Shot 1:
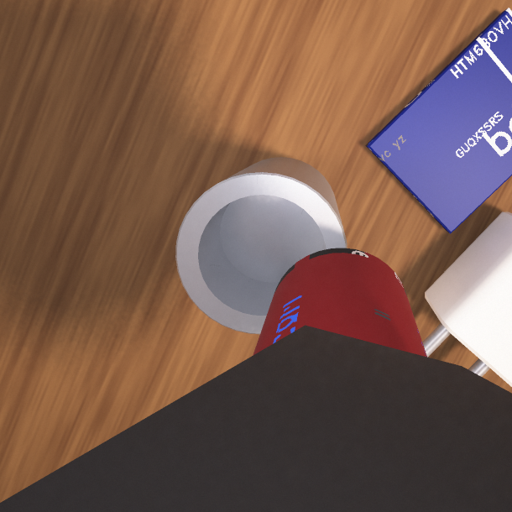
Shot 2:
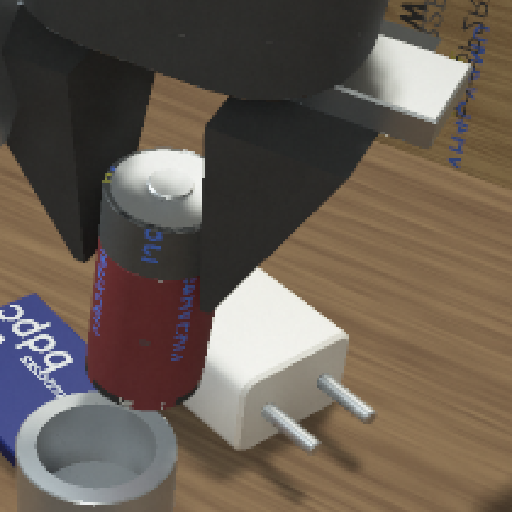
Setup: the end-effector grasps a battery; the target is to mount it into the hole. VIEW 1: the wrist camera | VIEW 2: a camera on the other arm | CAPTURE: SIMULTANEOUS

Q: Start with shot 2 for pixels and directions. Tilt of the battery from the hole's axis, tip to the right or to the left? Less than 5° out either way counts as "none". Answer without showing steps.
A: none

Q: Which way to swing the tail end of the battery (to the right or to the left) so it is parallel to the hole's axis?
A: Left

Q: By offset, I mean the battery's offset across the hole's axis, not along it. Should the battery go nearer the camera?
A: Yes

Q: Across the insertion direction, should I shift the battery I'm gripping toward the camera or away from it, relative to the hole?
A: I should shift it toward the camera.

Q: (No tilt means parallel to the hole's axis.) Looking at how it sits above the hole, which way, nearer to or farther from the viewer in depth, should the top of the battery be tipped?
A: Away from the viewer

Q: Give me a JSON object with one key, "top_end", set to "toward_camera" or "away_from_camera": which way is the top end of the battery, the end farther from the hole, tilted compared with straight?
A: {"top_end": "toward_camera"}
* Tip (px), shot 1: (340, 310)
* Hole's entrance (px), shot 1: (263, 256)
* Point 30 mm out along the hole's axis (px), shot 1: (231, 331)
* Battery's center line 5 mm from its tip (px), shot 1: (340, 325)
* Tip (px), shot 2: (143, 368)
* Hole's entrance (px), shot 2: (96, 445)
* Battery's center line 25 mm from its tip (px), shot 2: (156, 283)
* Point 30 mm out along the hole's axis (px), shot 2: (98, 339)
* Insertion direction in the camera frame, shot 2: [0.01, 0.69, 0.73]
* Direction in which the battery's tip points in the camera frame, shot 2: [-0.05, 0.63, 0.78]
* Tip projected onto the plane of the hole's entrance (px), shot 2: (142, 402)
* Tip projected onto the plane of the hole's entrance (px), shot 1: (337, 288)

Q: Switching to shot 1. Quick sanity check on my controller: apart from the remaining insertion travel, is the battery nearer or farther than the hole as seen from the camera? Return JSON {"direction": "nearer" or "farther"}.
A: {"direction": "farther"}

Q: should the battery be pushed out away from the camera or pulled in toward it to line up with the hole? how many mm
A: pulled in toward the camera, 5.8 mm
